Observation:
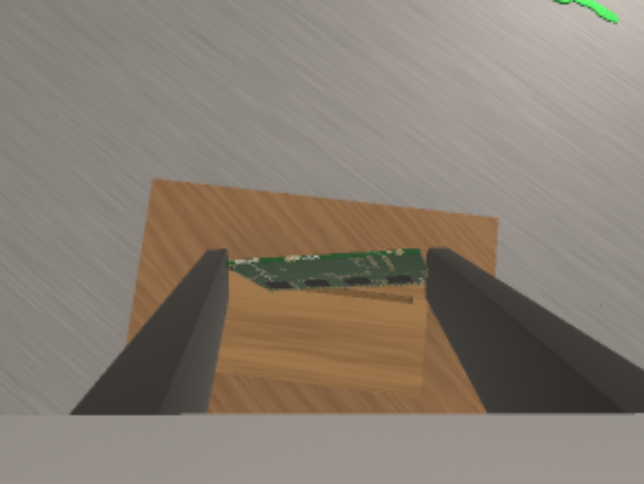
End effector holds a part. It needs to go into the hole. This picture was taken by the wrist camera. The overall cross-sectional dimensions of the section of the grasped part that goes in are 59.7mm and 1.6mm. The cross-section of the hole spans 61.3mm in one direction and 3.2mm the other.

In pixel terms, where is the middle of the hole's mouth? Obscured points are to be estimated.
(343, 292)
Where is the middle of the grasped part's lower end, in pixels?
(348, 286)
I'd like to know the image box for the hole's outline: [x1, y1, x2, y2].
[273, 280, 413, 304]
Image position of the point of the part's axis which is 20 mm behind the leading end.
(335, 274)
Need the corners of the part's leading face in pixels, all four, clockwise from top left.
(273, 287), (430, 280), (430, 284), (273, 291)
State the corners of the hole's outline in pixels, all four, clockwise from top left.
(274, 280), (413, 296), (412, 304), (273, 287)
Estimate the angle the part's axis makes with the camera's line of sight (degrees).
16 deg
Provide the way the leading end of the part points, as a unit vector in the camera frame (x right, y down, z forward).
[0.33, 0.30, 0.90]
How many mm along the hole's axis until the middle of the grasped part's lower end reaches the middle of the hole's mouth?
Hard to tell from nearly end-on: probably 25 to 52 mm. A side view would help.
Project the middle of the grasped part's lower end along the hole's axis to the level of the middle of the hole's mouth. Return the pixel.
(338, 291)
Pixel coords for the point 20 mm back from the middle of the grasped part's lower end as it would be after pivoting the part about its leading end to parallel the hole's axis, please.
(354, 283)
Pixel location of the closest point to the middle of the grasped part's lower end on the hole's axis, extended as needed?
(354, 286)
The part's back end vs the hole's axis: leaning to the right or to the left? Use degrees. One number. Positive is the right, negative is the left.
-18
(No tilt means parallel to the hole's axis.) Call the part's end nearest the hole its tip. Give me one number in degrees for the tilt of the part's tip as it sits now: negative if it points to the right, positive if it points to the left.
-18°
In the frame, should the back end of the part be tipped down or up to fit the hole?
down
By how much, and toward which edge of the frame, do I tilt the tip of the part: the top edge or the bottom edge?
8° toward the top edge
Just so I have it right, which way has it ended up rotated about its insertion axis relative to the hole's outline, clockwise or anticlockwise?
Anticlockwise
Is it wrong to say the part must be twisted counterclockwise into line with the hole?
Yes
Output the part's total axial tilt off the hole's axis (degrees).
19 deg
